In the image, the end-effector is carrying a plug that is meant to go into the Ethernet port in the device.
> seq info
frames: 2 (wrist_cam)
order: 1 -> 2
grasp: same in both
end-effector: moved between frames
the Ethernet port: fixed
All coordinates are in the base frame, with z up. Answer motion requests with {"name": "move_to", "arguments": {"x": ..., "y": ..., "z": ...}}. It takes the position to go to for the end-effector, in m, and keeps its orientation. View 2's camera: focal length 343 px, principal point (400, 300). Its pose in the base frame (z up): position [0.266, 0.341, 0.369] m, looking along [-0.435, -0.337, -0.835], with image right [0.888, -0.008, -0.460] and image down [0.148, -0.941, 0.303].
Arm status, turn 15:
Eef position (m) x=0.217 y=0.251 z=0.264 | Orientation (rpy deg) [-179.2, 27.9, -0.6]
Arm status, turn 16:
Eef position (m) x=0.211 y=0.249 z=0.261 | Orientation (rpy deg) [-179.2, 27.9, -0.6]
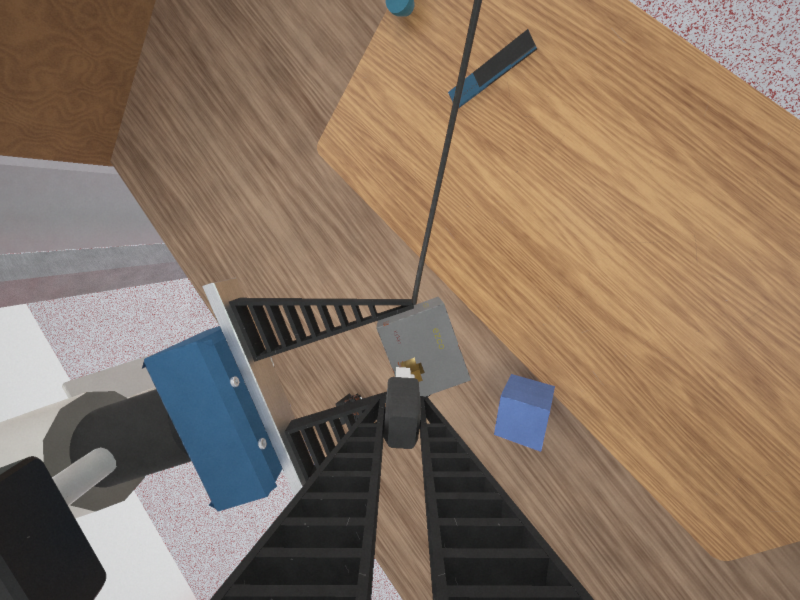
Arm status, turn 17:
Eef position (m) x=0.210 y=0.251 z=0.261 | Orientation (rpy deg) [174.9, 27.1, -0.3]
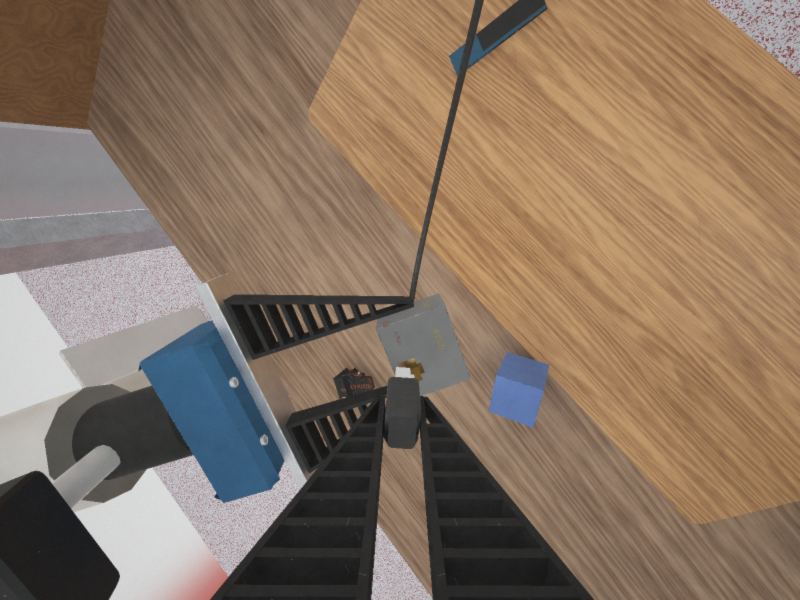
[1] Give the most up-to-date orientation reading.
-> [174.9, 27.1, -0.3]
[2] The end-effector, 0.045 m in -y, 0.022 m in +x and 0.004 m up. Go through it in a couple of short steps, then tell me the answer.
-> Now at x=0.210 y=0.251 z=0.261
Move by x=0.022 y=-0.045 z=0.004
x: 0.210 + 0.022 = 0.232
y: 0.251 - 0.045 = 0.206
z: 0.261 + 0.004 = 0.265
=> {"name": "move_to", "arguments": {"x": 0.232, "y": 0.206, "z": 0.265}}
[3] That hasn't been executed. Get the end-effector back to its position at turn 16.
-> {"name": "move_to", "arguments": {"x": 0.211, "y": 0.249, "z": 0.261}}
